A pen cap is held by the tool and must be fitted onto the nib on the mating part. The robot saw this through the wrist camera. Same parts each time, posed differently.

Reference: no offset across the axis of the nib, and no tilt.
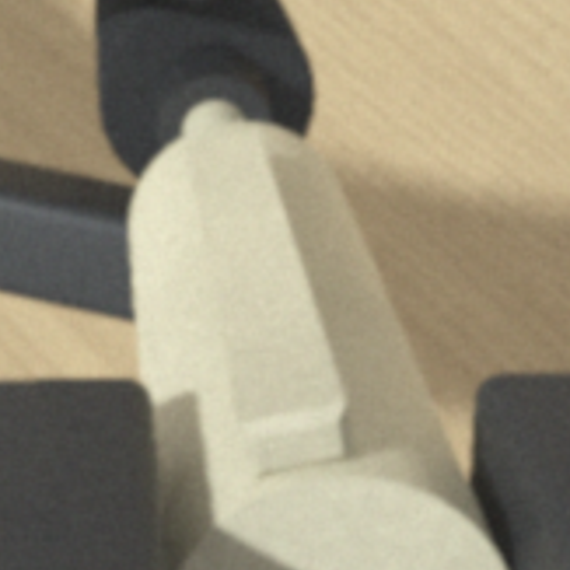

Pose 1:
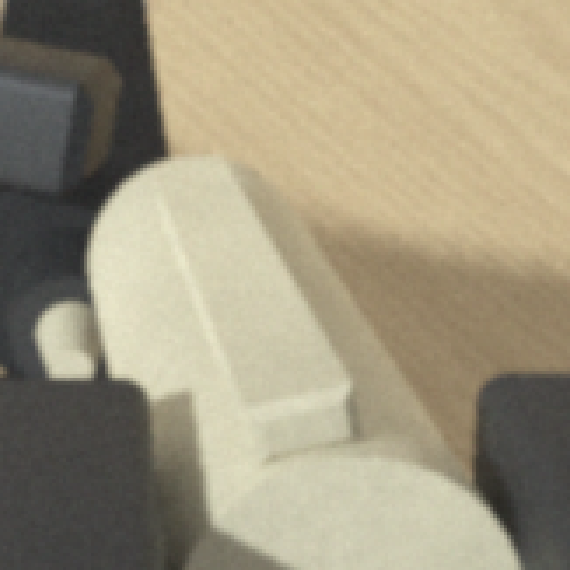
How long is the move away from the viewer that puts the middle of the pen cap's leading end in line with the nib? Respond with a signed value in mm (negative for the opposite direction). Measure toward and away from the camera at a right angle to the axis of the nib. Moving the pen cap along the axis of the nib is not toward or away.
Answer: 7.9
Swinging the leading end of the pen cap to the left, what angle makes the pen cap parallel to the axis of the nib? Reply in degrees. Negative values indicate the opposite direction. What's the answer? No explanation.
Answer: -4

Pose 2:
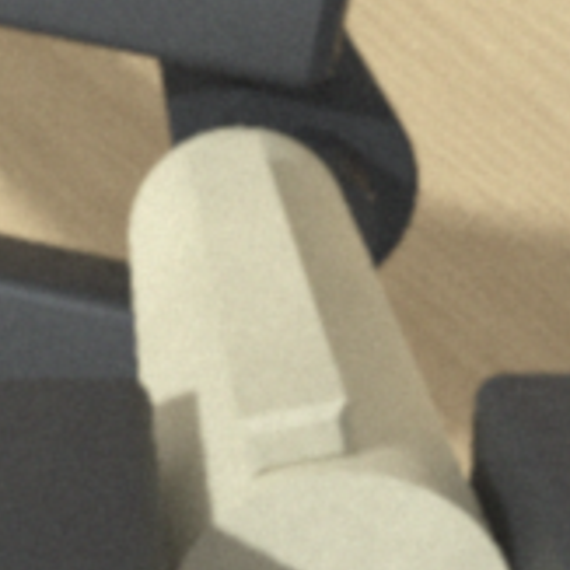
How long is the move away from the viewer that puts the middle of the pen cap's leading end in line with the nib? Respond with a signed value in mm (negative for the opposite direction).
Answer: 3.9
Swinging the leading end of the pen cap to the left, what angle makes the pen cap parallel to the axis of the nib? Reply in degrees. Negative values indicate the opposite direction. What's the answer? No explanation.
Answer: 0

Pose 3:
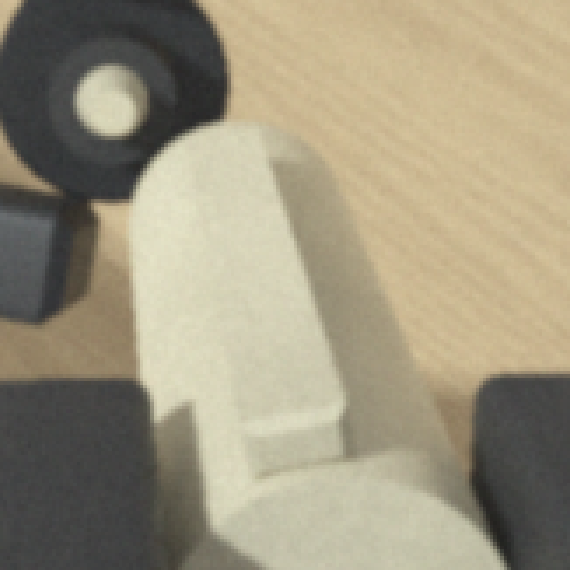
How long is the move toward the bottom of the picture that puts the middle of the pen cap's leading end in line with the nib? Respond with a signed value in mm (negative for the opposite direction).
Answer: -7.1
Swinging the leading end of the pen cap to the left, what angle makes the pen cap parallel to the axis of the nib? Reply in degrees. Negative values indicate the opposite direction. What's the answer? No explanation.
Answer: 0

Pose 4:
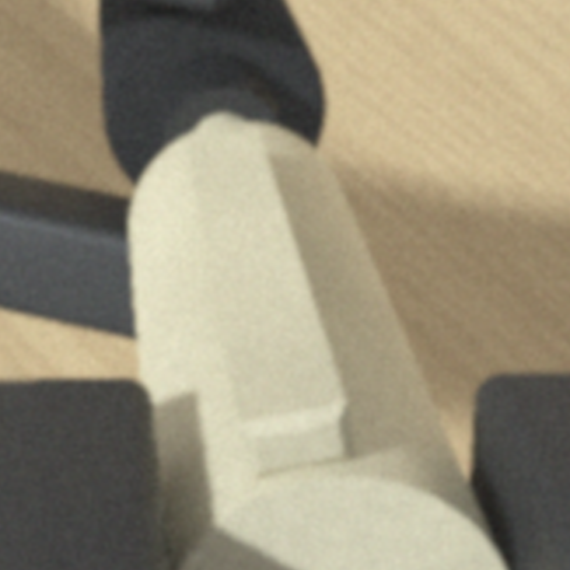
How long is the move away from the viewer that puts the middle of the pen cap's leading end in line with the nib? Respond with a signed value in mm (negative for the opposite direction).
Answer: -0.1
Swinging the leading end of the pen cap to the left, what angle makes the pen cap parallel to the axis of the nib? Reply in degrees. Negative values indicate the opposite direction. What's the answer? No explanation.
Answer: 0
